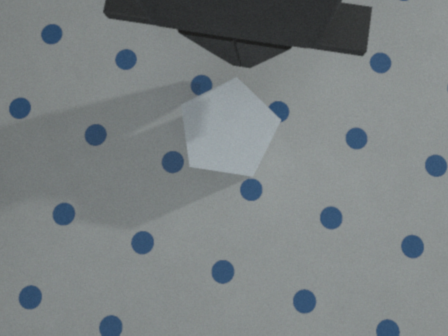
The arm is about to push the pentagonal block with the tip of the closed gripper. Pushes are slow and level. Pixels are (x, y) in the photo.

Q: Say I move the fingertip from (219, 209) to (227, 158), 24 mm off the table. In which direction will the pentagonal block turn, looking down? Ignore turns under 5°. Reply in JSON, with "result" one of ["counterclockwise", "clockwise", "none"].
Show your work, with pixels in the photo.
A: In the photo, it goes mostly up.
The center of mass is at (230, 133).
The push's line passes through the center of mass.
Pushing up, through the center of mass, slides it with almost no turn.
Answer: {"result": "none"}
